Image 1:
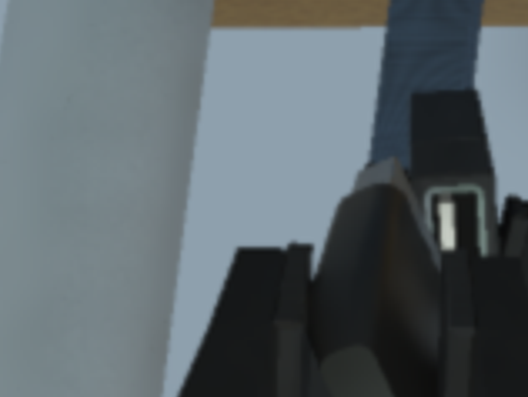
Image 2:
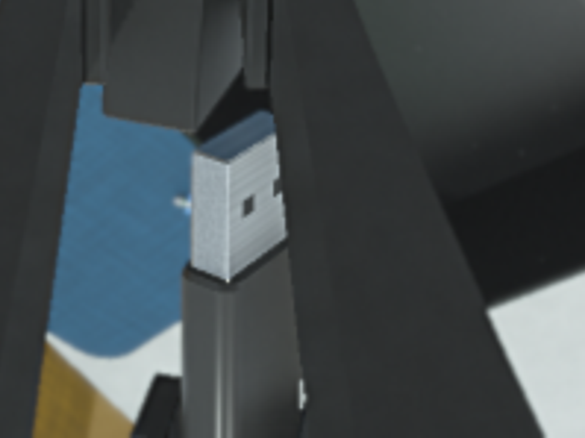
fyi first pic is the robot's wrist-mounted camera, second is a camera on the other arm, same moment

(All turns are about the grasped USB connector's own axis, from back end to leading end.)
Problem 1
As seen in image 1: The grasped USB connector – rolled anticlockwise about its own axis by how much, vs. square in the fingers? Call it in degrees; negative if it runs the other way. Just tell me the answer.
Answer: 26
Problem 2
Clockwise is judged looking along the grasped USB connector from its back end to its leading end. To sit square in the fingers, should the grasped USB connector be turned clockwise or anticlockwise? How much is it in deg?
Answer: clockwise, 26 degrees
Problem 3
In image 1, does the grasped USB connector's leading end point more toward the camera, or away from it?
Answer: away
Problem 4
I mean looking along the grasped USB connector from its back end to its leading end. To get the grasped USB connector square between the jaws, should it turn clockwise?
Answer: yes
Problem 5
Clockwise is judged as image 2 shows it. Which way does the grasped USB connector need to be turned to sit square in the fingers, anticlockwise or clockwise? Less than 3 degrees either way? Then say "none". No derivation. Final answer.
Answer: anticlockwise
